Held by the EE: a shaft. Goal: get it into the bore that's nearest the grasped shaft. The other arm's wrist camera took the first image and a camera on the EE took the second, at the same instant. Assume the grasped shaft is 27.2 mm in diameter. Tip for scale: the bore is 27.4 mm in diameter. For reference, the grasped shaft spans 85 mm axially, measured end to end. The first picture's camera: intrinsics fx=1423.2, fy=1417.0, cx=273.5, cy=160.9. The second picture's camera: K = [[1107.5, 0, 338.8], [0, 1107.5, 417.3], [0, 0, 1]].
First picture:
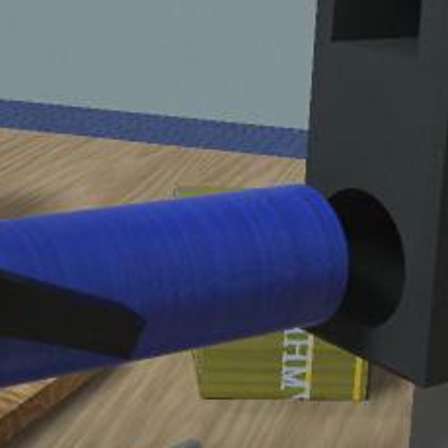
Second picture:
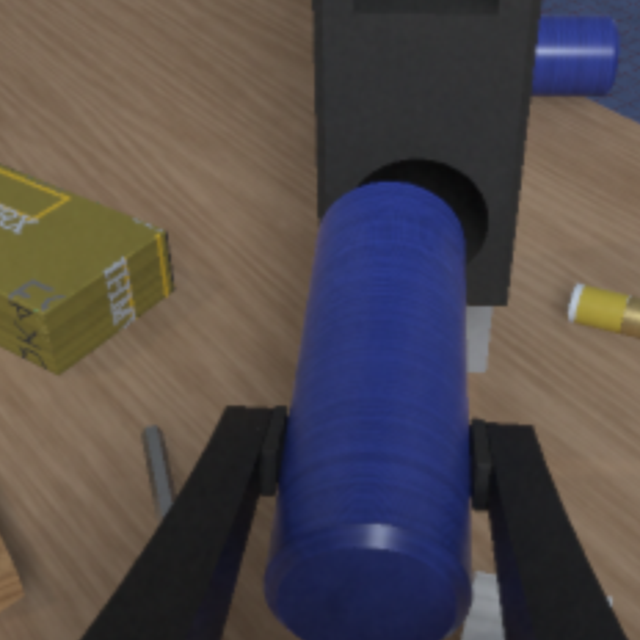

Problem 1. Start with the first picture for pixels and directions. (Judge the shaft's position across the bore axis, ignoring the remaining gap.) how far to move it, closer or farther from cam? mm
closer, 4.0 mm
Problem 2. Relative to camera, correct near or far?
Near
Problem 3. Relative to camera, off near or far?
Far
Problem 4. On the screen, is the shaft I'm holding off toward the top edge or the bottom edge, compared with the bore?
top
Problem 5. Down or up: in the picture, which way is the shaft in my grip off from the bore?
up
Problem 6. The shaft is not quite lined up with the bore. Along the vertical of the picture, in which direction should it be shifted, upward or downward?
Downward
